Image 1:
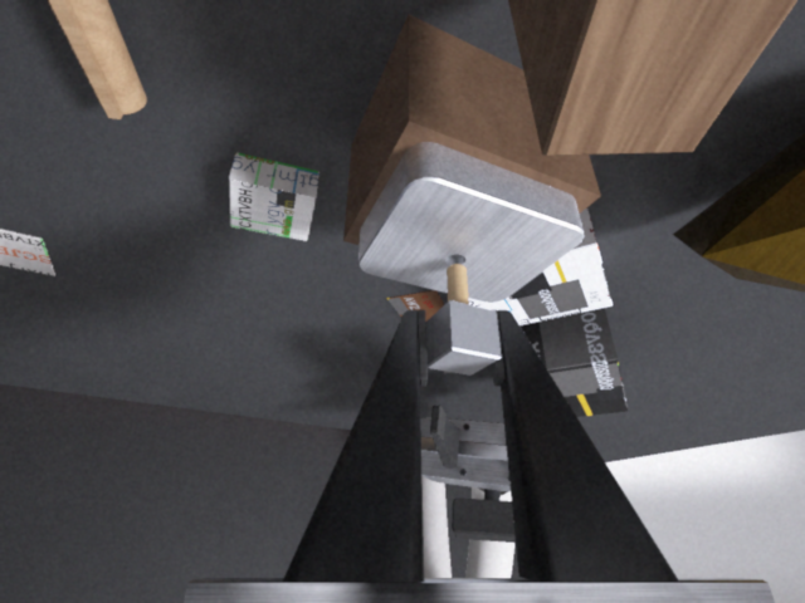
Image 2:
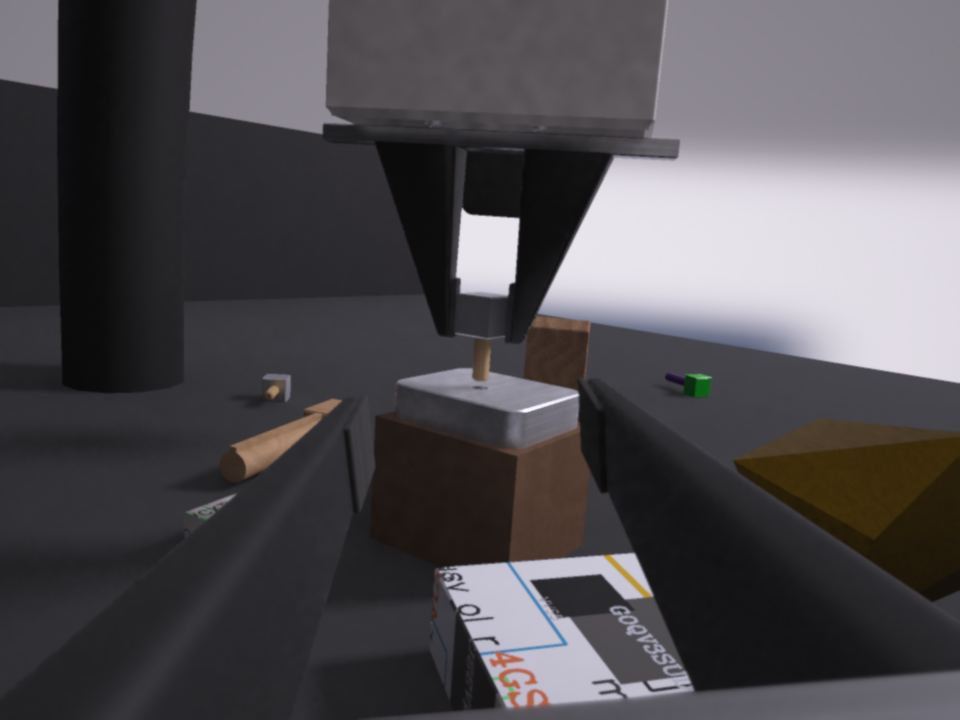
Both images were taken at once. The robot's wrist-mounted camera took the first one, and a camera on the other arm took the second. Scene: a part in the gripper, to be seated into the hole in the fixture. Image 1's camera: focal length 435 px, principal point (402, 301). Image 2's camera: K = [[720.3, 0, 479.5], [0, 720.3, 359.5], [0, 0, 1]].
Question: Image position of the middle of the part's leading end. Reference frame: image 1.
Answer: (456, 267)
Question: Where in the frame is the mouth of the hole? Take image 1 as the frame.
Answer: (455, 260)
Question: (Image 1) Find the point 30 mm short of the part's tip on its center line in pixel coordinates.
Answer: (462, 359)
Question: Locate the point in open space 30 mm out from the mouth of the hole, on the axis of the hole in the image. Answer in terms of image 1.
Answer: (461, 350)
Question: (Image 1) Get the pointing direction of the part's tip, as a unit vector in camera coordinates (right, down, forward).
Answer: [0.01, -0.87, 0.49]
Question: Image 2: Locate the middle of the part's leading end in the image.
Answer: (480, 380)
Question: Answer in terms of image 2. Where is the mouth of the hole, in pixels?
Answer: (479, 387)
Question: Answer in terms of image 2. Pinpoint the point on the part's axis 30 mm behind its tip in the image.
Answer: (485, 297)
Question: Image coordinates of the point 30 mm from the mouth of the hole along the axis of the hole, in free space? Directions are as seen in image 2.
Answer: (485, 305)
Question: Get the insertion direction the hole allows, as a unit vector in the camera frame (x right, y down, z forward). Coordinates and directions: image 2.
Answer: [-0.07, 0.98, 0.18]
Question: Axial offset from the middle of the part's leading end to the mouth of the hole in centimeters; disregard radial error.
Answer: 0.27 cm
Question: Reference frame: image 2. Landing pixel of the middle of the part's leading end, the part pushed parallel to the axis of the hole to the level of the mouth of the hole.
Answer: (479, 387)
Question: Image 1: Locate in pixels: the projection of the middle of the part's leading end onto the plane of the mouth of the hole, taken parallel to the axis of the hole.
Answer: (455, 260)
